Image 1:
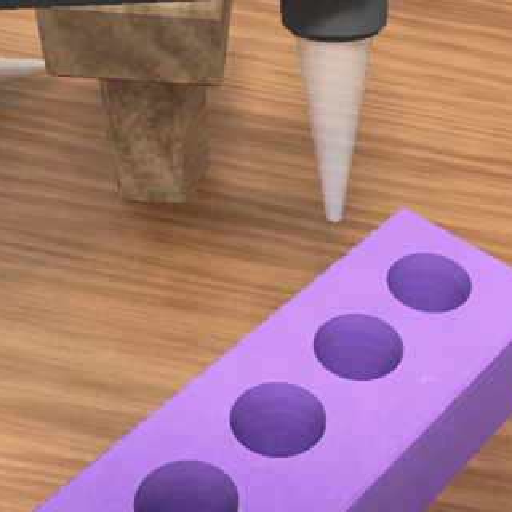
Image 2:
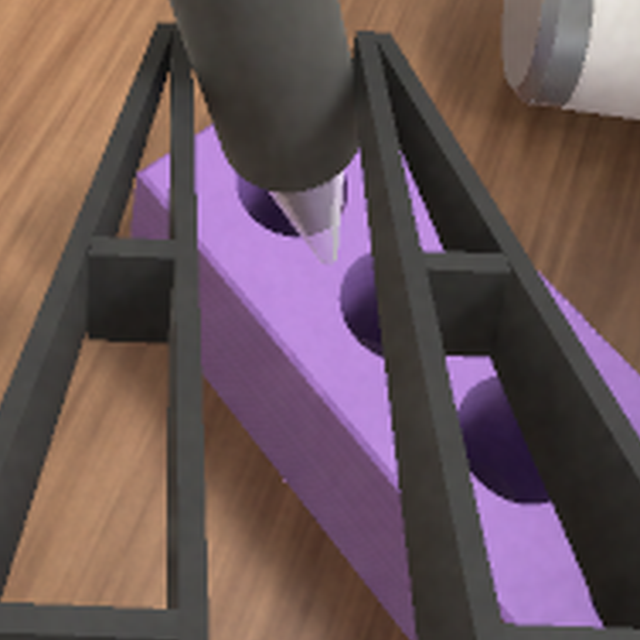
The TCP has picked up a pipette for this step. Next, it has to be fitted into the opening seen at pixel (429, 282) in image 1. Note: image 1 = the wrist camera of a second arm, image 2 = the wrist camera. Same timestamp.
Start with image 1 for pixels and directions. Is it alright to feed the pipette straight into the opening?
No. Swing the pipette's top 5° to the right and 15° nearer to the camera, pivoting on its tip. Shift the pipette 16 mm to the right and 7 mm further from the camera. Then slide it straight in.
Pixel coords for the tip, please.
(334, 218)
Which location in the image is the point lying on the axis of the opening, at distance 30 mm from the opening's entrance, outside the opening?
(459, 123)
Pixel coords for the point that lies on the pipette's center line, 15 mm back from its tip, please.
(334, 115)
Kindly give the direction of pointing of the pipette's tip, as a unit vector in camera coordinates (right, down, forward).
[-0.01, 0.78, 0.63]
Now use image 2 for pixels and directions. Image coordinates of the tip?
(327, 256)
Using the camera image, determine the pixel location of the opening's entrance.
(292, 184)
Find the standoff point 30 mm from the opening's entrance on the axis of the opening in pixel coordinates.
(327, 49)
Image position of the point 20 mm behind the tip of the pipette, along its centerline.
(301, 164)
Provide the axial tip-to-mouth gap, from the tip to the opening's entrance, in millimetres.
16
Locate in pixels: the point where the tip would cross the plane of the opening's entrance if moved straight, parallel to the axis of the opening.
(307, 319)
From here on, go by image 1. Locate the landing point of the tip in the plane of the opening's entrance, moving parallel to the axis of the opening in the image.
(327, 297)
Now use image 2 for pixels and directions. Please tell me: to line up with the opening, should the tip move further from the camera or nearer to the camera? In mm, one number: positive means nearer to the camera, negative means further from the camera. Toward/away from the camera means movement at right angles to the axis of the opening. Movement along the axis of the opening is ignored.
-16
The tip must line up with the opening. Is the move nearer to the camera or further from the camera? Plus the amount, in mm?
16 mm further
